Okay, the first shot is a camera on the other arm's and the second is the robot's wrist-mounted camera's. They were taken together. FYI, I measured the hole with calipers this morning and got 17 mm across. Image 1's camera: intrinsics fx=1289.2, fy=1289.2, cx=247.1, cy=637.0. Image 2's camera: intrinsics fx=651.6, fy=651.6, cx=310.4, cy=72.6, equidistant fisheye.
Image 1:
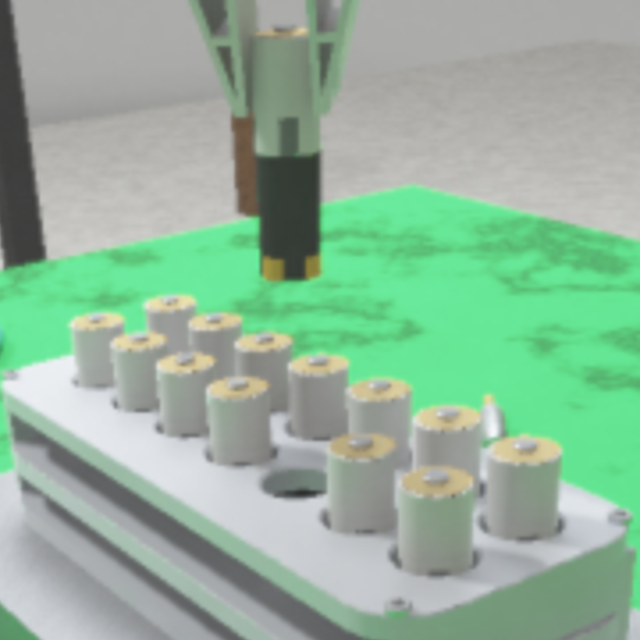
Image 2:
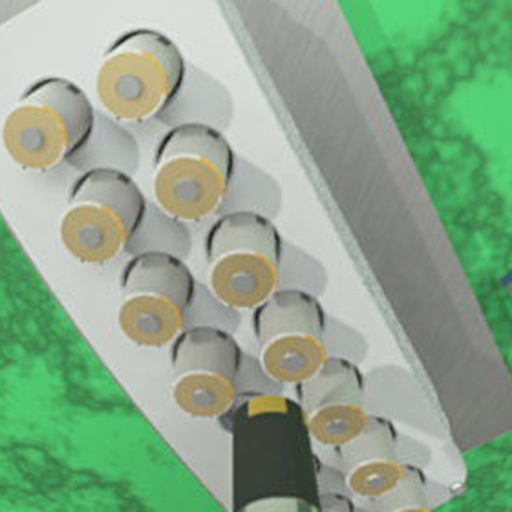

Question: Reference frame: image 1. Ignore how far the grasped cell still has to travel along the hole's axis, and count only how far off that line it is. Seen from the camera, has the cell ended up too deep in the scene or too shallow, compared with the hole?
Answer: Too deep

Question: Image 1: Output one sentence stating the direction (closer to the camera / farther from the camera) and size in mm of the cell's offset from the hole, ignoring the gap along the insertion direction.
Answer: The cell is 31.4 mm farther from the camera.

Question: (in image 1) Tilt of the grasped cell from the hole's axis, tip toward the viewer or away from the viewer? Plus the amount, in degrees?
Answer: 0°

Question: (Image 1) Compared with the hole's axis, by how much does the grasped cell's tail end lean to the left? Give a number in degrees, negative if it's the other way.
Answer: -1
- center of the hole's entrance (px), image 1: (298, 481)
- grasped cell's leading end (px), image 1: (291, 275)
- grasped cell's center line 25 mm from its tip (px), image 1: (288, 159)
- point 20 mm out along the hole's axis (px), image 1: (294, 395)
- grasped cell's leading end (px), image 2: (270, 421)
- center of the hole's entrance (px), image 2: (250, 417)
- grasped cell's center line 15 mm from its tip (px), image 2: (274, 475)
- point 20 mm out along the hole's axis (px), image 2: (251, 470)
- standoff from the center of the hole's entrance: 36.9 mm
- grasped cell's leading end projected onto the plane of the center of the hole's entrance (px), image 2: (266, 321)
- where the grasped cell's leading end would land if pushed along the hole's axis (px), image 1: (297, 428)
